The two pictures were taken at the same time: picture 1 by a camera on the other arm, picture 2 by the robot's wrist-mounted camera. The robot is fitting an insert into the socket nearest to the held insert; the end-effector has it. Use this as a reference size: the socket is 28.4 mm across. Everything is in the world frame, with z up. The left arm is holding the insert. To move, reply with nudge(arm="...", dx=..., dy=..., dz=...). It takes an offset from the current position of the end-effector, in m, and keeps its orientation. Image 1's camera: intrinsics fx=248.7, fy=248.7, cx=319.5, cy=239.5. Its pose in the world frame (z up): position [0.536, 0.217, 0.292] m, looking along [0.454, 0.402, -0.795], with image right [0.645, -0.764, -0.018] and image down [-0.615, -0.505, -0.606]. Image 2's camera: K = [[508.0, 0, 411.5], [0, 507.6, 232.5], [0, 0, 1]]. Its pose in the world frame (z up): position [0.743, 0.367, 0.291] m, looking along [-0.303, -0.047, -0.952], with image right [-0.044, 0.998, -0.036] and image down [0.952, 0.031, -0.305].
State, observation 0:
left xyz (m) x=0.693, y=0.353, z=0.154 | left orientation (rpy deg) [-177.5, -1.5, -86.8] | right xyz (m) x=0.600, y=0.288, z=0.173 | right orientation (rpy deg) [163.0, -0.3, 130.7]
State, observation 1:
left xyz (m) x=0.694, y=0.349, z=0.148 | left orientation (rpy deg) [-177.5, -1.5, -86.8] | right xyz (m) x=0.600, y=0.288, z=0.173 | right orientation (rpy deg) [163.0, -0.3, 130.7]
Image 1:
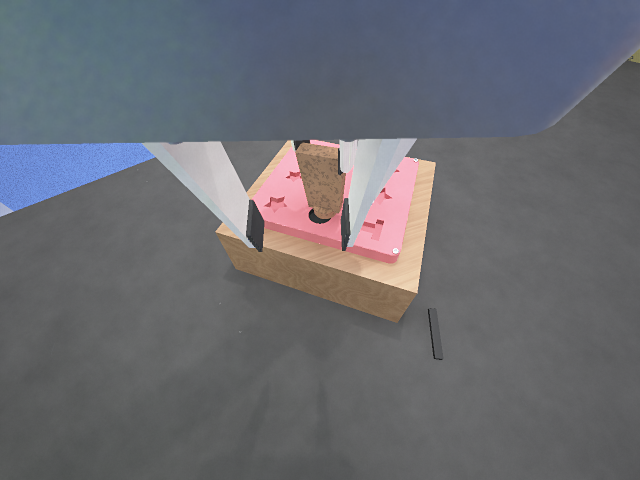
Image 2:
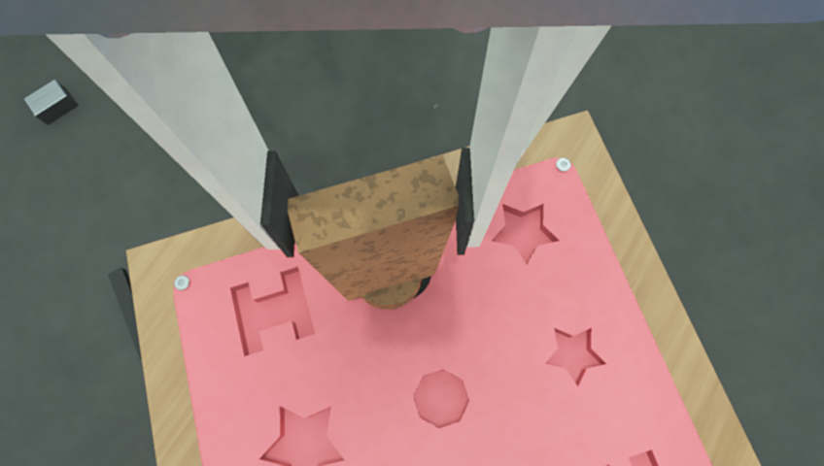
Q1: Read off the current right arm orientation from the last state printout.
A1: [163.0, -0.3, 130.7]
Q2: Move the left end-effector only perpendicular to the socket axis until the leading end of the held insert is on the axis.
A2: nudge(arm="left", dx=-0.005, dy=0.004, dz=0.000)
